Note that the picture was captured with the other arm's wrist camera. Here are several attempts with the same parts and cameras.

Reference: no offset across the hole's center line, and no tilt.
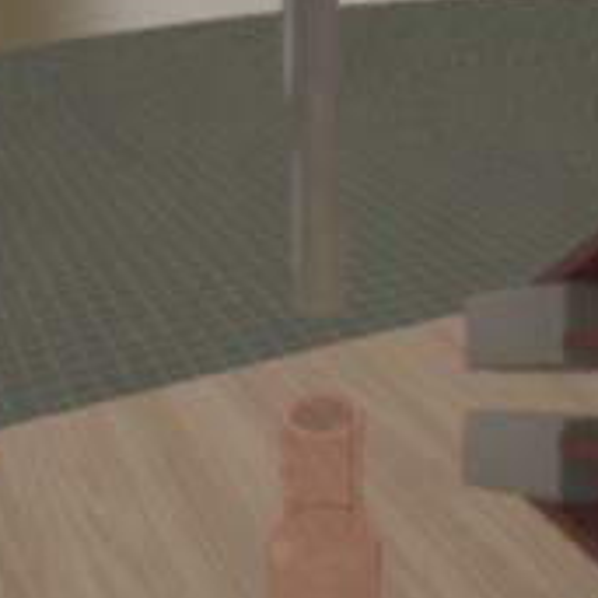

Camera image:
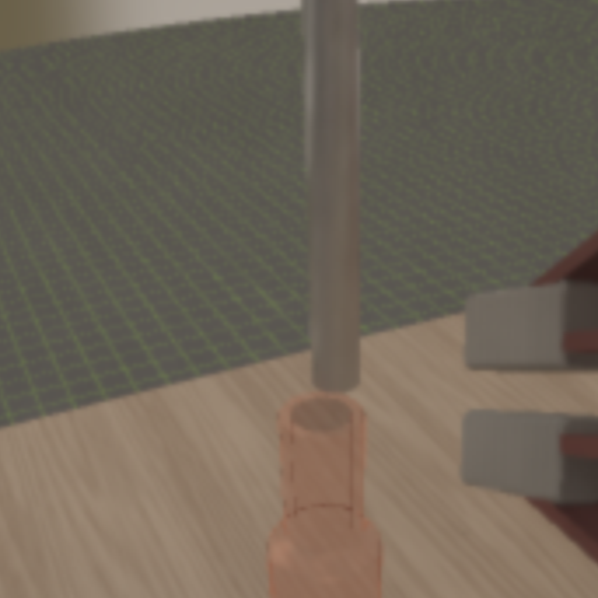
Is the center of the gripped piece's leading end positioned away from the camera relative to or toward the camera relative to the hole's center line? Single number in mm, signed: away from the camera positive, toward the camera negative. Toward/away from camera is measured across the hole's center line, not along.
3
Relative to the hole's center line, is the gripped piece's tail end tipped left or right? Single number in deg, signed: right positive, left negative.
0.1
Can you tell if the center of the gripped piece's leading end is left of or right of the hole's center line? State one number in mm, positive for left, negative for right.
-3
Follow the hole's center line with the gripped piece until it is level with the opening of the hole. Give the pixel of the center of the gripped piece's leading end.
(336, 406)

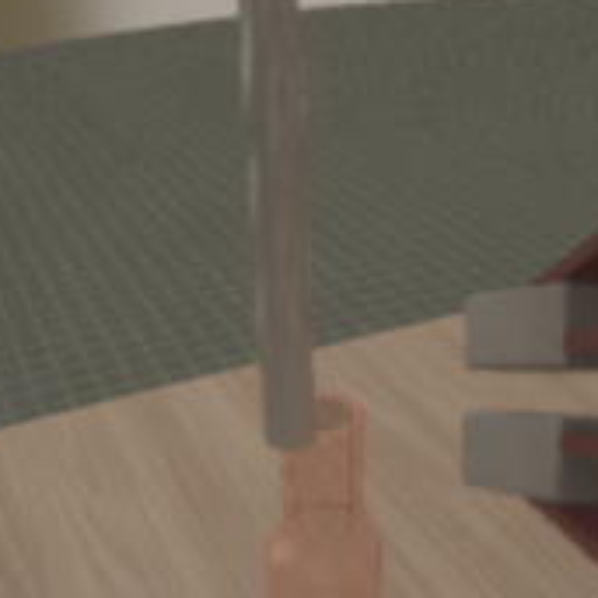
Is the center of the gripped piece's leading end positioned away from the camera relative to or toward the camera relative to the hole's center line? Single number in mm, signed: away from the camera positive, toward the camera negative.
-14
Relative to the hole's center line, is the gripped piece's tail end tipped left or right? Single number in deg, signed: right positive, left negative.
-0.4
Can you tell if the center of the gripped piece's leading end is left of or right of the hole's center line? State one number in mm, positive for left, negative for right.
7
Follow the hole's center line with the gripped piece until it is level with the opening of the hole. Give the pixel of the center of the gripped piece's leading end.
(291, 450)

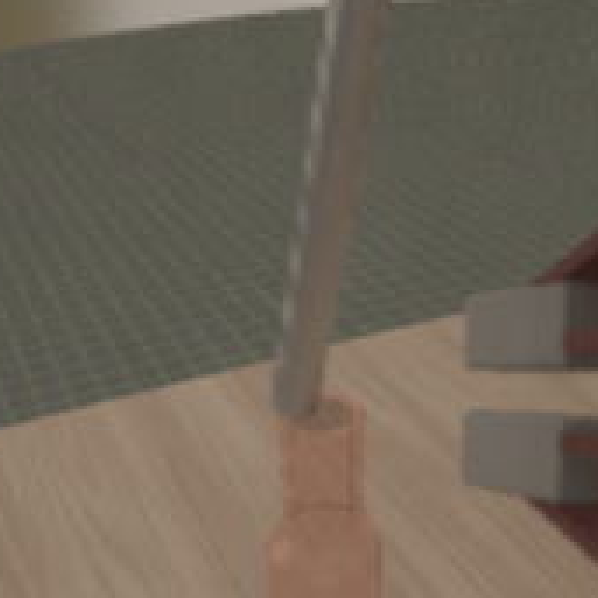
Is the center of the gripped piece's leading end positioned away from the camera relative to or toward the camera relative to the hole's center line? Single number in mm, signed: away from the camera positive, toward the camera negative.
-1
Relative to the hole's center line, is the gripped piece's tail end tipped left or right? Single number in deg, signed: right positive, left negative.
9.3
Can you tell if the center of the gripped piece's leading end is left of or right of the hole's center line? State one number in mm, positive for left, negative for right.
6
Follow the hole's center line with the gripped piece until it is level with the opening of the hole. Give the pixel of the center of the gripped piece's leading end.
(294, 418)

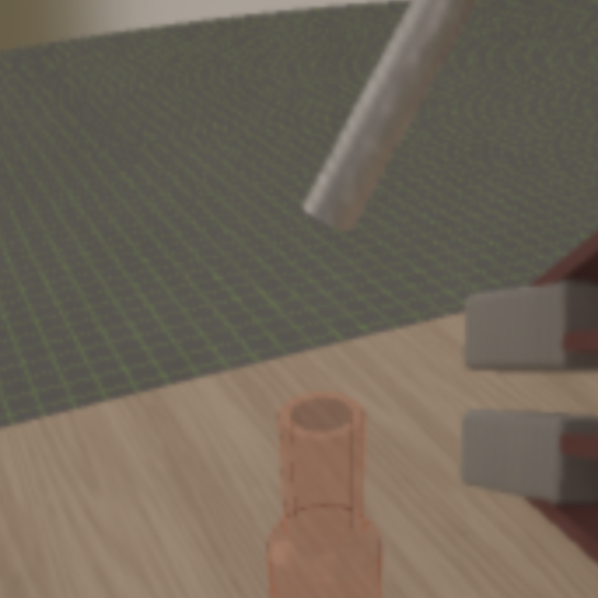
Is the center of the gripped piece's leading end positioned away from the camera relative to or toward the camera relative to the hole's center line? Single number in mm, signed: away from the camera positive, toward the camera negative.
-1
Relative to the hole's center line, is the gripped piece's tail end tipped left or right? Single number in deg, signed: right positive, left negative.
28.3
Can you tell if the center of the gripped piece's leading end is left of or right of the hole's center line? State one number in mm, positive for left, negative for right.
-2
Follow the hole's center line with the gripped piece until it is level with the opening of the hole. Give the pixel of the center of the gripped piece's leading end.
(331, 416)

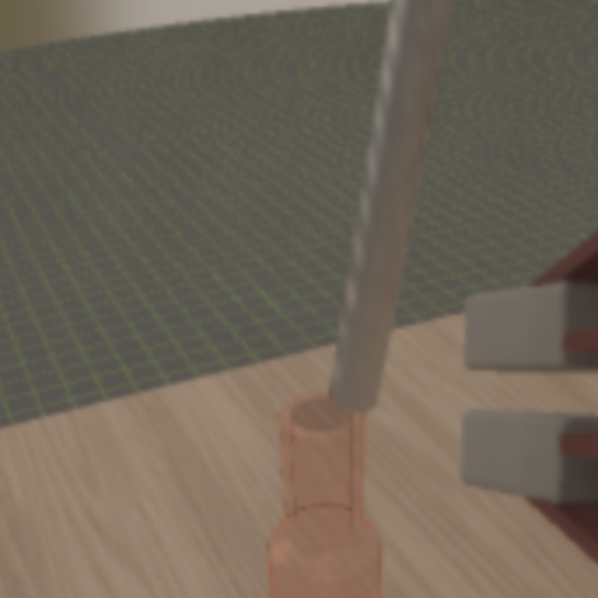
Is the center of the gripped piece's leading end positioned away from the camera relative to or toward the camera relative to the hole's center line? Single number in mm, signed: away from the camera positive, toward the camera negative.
-2
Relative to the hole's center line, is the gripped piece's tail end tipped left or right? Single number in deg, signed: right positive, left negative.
8.7
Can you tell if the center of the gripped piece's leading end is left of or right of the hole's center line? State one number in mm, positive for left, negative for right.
-7
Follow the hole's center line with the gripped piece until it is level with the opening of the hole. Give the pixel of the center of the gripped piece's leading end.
(353, 418)

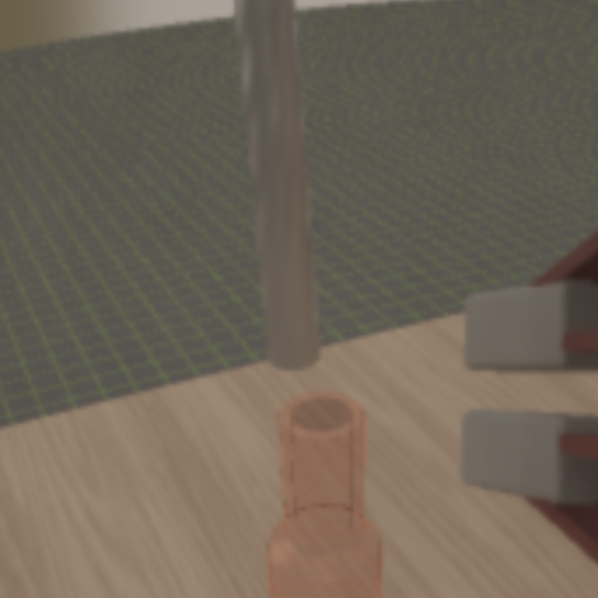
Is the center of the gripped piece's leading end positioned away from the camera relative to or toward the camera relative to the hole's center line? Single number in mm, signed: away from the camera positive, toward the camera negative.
-5
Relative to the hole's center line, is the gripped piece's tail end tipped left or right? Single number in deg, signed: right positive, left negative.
-2.2
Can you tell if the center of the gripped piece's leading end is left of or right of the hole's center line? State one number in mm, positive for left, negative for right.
5
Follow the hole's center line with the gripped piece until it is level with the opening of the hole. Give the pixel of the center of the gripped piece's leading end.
(297, 428)

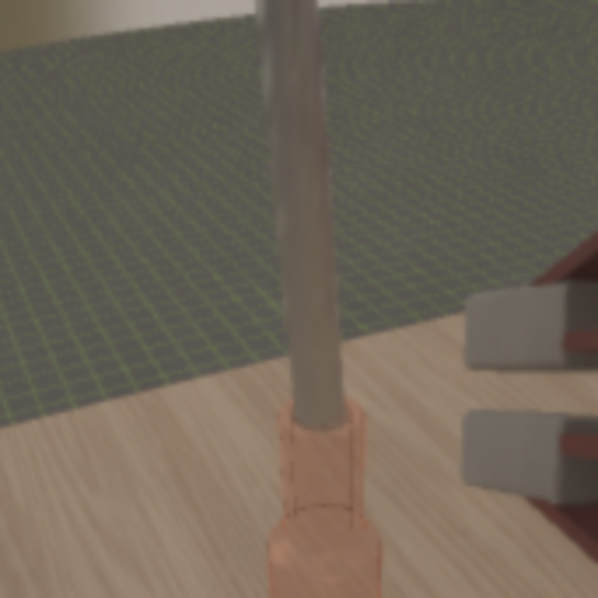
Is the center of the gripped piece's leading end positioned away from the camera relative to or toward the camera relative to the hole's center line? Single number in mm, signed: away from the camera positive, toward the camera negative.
-7
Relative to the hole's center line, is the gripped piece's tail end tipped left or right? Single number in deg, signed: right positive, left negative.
-2.5
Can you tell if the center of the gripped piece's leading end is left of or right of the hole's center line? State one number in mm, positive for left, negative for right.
0
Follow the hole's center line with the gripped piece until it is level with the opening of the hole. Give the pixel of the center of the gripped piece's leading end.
(320, 431)
